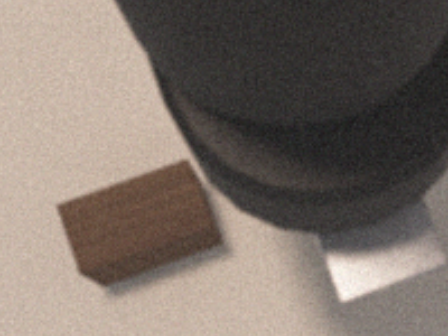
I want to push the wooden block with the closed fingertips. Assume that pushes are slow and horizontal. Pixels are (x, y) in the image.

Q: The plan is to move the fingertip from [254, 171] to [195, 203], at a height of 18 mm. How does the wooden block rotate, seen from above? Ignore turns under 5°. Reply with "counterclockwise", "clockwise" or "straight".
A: straight
